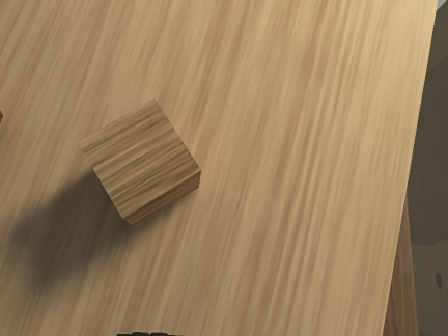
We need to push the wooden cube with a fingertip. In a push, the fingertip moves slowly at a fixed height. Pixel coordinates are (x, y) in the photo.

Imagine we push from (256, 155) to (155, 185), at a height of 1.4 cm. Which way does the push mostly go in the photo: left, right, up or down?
left

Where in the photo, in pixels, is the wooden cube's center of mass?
(143, 166)

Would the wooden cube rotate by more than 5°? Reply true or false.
true
